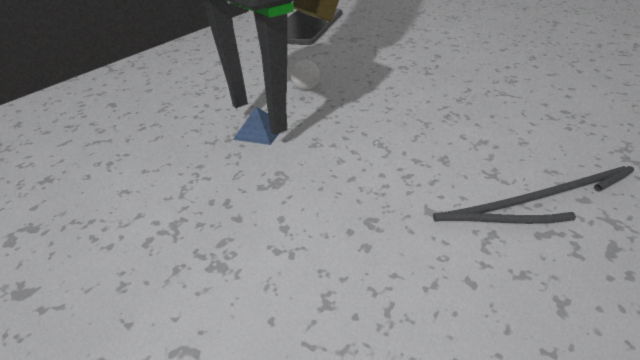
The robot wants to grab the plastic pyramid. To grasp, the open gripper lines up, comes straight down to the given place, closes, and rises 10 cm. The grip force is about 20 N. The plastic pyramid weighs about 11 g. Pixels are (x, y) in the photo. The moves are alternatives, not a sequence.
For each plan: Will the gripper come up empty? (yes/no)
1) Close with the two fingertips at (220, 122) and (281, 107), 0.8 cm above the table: yes
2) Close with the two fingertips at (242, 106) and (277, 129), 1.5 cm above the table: yes
